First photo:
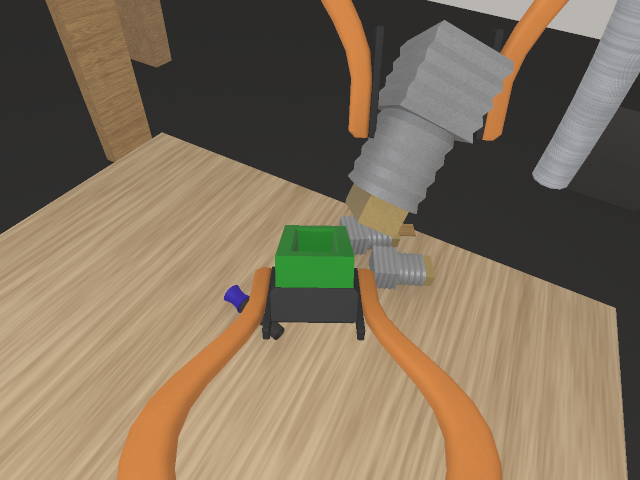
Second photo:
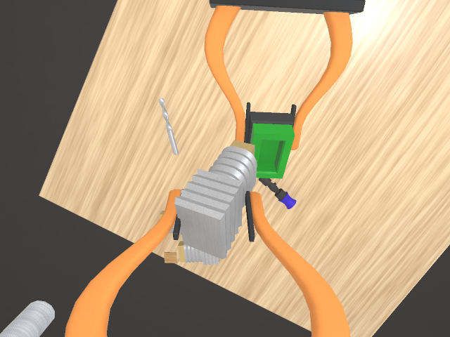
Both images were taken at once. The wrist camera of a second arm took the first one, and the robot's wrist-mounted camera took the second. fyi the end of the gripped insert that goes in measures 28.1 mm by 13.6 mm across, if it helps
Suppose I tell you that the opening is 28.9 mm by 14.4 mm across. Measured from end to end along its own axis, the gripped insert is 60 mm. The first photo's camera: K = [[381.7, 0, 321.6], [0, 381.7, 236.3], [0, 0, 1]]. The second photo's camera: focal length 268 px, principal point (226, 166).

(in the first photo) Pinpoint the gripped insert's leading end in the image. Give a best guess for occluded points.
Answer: (367, 218)
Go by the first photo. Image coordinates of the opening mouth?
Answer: (315, 238)
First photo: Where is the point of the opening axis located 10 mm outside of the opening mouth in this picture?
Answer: (315, 212)
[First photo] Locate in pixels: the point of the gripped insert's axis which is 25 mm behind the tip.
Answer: (400, 153)
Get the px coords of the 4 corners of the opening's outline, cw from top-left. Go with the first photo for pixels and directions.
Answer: (297, 228), (332, 229), (336, 251), (293, 250)
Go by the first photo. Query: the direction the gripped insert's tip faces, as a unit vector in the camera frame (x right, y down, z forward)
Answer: [-0.43, 0.87, 0.25]
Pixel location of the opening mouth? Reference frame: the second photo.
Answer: (269, 157)
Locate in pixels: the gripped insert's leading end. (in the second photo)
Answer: (244, 159)
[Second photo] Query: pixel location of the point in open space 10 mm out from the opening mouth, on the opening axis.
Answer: (271, 168)
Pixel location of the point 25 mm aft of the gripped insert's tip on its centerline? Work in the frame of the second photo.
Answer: (228, 185)
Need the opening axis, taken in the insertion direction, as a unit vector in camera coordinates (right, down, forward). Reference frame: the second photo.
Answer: [0.00, -0.69, 0.72]
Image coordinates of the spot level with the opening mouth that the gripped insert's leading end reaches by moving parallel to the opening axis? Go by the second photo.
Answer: (243, 149)
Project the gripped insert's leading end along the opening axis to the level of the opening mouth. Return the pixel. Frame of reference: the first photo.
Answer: (365, 244)
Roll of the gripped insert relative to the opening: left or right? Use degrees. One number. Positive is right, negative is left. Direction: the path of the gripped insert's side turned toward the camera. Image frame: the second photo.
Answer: -5
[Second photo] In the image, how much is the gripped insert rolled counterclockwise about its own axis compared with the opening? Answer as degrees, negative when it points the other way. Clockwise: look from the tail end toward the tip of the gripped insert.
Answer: 5
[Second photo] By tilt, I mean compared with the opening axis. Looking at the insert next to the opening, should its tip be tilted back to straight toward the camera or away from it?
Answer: Its tip should be tilted back toward the camera.
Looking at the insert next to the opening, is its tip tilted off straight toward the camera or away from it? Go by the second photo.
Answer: Its tip is tilted off away from the camera.
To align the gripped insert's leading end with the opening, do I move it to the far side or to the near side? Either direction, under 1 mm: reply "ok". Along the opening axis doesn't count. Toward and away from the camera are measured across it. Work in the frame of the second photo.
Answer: Far side
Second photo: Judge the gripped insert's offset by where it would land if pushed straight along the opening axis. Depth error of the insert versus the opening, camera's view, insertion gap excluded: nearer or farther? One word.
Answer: nearer
